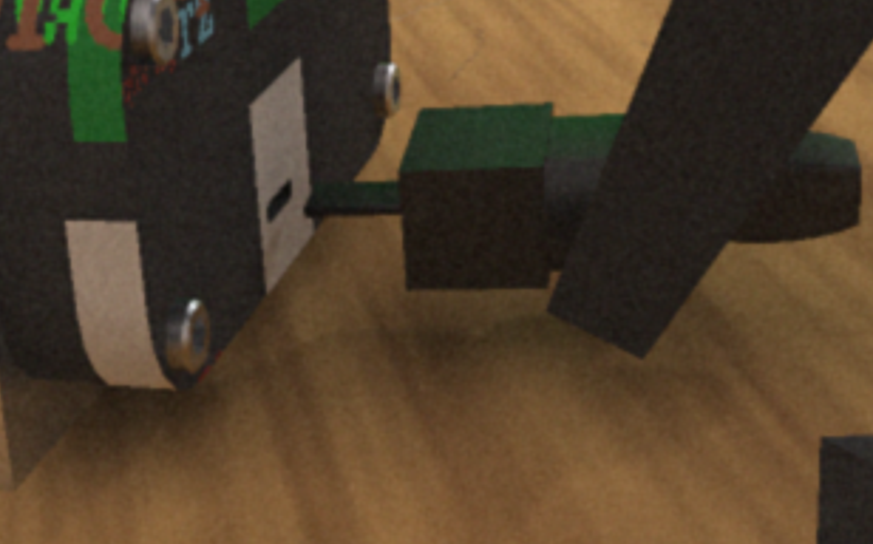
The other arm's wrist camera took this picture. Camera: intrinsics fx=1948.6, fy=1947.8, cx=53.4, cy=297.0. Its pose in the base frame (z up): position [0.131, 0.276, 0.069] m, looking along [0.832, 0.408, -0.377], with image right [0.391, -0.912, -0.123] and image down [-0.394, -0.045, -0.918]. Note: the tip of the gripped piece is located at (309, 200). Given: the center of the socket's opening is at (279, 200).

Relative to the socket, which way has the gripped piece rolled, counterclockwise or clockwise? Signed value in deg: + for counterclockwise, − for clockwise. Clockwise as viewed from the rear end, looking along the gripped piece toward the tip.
0
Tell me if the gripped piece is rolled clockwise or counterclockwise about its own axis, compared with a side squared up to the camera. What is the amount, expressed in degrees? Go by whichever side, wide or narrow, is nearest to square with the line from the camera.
counterclockwise, 20°
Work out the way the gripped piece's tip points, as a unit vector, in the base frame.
[-0.13, 0.99, -0.01]
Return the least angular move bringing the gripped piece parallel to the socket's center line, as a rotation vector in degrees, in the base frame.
[1, 0, -7]
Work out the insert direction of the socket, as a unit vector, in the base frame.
[0.00, 1.00, 0.00]
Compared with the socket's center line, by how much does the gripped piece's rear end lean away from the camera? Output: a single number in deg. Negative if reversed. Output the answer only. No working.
6
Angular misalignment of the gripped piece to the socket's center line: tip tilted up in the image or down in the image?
down
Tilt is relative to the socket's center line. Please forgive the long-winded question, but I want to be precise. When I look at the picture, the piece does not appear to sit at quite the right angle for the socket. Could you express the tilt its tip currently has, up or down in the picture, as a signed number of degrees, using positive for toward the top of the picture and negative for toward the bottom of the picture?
-3°
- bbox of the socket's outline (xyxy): [266, 178, 292, 223]
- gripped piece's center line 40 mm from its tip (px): (814, 183)
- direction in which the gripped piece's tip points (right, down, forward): [-0.95, 0.02, 0.31]
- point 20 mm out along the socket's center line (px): (516, 207)
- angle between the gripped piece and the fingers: 64°
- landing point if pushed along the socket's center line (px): (280, 199)
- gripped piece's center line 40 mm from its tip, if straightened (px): (814, 213)
